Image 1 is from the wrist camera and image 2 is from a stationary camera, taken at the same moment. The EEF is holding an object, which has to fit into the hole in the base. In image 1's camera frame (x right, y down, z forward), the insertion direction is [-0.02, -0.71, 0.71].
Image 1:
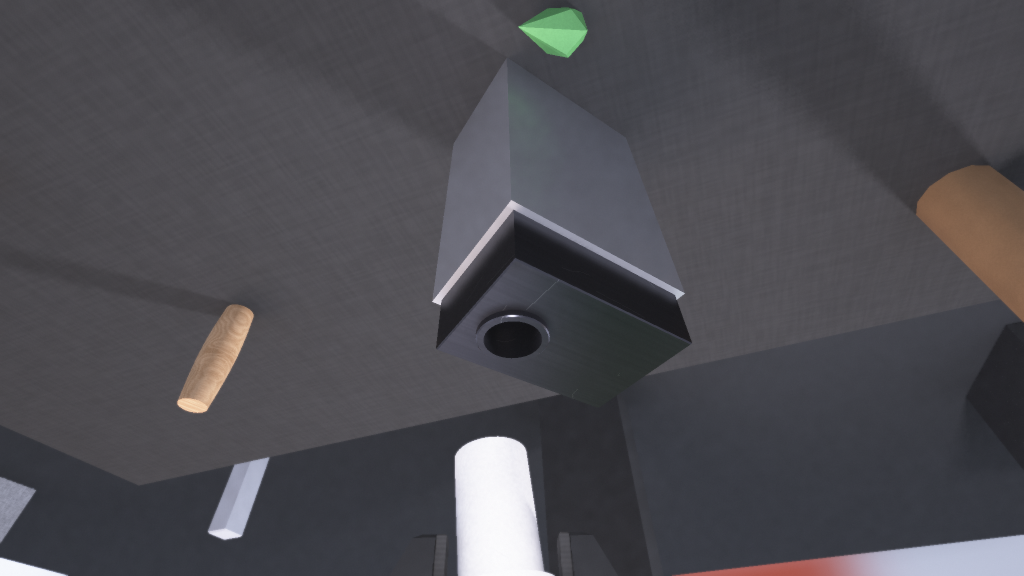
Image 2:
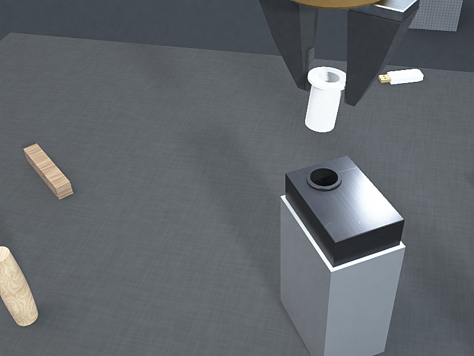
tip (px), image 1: (490, 457)
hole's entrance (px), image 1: (512, 340)
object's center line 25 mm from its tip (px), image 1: (500, 564)
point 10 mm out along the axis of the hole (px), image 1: (513, 366)
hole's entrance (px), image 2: (323, 177)
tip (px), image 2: (319, 123)
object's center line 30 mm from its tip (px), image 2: (328, 81)
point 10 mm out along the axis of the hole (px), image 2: (324, 165)
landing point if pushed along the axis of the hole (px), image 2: (317, 172)
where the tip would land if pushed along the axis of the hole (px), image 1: (492, 336)
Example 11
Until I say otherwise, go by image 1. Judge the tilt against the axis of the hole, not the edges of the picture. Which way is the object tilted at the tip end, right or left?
Left
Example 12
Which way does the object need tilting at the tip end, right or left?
Right
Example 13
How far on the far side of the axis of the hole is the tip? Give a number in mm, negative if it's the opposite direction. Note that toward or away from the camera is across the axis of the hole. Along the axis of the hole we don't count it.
-2
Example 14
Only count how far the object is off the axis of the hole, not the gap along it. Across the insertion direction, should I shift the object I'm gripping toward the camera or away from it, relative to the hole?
I should shift it away from the camera.
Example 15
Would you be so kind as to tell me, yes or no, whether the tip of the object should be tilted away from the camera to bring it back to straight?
No
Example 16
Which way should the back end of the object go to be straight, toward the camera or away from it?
Away from the camera, by 5°.
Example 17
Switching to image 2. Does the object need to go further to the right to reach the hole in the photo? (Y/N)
Y
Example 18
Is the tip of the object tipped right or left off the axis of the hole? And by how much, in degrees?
left, 7 degrees
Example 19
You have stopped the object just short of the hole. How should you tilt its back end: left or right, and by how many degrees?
Left, 7°
